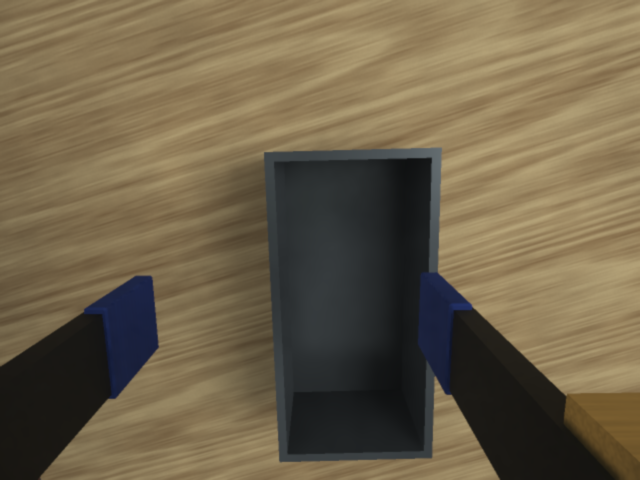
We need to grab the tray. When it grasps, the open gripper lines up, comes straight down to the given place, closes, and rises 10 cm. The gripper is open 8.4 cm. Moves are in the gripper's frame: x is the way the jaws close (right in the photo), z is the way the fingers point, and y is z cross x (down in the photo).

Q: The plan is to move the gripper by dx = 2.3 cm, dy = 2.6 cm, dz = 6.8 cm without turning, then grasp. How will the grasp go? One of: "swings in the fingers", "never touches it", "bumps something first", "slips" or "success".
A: success

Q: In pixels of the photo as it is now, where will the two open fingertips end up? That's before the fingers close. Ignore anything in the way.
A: (261, 310) and (431, 308)
